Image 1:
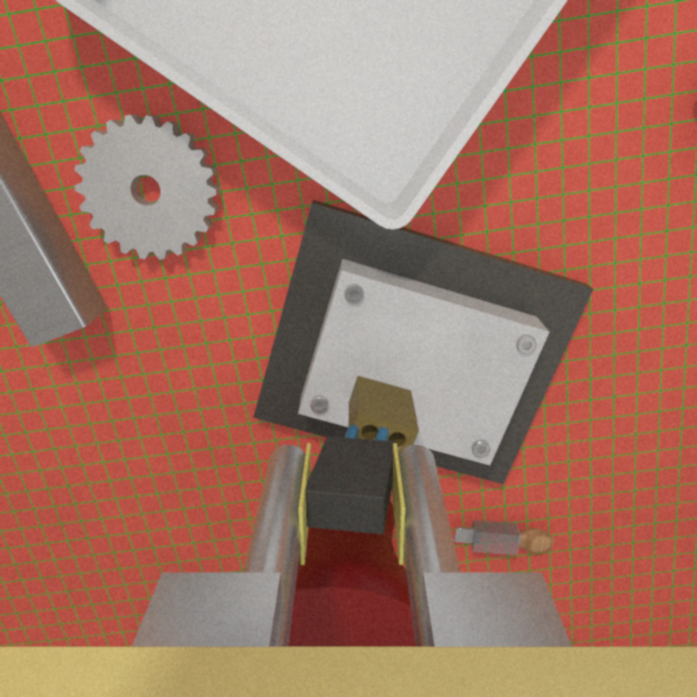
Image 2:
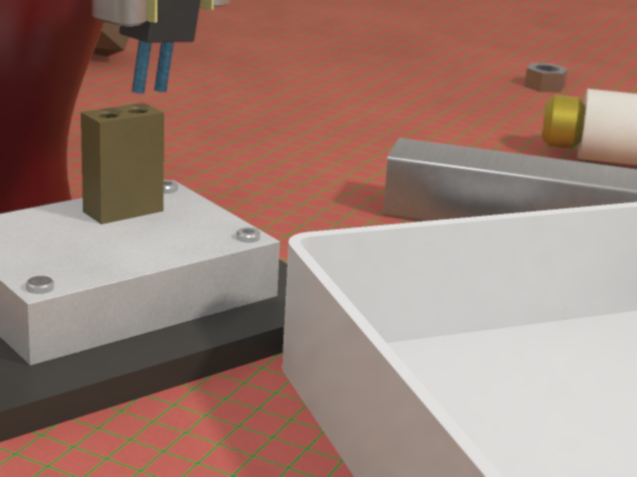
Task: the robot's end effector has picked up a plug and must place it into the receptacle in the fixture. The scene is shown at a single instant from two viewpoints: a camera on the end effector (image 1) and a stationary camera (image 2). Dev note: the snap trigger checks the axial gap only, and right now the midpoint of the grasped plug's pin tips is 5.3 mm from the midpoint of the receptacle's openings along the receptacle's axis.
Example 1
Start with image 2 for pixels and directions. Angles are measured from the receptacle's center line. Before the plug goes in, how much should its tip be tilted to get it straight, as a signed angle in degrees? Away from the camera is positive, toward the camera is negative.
+4°
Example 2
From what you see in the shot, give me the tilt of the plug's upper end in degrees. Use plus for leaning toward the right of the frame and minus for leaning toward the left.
8°
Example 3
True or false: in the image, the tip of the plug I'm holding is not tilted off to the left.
False
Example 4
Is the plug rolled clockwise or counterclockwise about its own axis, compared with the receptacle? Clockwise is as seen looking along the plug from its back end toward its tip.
counterclockwise
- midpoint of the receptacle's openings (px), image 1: (383,436)
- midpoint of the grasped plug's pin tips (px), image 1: (368,431)
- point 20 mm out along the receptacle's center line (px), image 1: (386,476)
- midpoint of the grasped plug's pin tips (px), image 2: (149,91)
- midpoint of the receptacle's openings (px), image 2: (122,112)
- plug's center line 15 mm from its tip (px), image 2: (158,30)
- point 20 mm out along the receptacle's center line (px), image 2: (122,31)
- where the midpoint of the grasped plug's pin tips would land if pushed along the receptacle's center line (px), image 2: (149,112)
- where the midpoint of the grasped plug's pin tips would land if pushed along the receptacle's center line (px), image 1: (367,421)
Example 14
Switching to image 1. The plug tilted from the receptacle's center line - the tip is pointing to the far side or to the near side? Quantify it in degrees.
3° to the far side
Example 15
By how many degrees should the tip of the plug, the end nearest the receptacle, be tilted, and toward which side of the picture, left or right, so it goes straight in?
9° to the left
